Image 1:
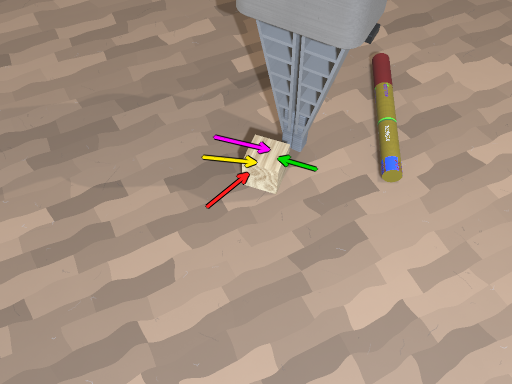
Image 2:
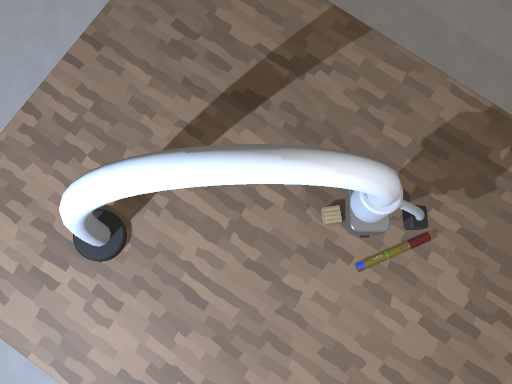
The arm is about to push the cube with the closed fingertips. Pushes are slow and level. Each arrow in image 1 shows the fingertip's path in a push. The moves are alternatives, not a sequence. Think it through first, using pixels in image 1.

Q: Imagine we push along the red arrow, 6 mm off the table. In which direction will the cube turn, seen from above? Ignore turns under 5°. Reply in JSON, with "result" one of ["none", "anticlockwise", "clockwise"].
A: Center of mass: [265, 164]
Path: [207, 206] to [247, 174]
Looking along the push, its line passes 8 mm left of the center of mass.
Pushing on the left turns it clockwise.
Answer: {"result": "clockwise"}

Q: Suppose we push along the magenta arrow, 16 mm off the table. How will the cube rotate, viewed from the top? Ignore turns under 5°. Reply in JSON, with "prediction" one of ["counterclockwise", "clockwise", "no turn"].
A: Center of mass: [265, 164]
Path: [215, 137] to [268, 149]
Looking along the push, its line passes 14 mm left of the center of mass.
Pushing on the left turns it clockwise.
Answer: {"prediction": "clockwise"}
